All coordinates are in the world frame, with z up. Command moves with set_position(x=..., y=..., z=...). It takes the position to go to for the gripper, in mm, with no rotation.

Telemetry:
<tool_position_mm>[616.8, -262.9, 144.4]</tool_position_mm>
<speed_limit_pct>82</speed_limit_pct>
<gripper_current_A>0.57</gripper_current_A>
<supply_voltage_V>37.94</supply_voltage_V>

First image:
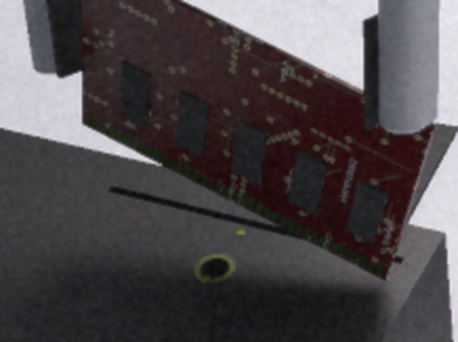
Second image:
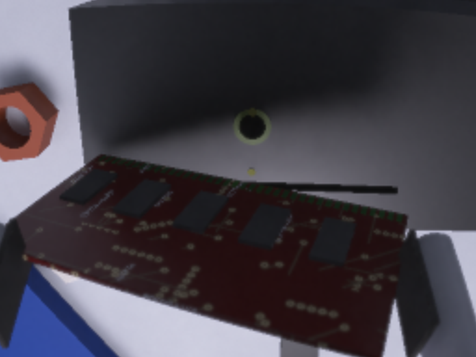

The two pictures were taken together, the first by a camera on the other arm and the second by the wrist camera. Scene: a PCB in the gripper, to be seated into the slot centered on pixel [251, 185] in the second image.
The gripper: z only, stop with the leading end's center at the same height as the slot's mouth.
set_position(x=616.8, y=-262.9, z=131.3)
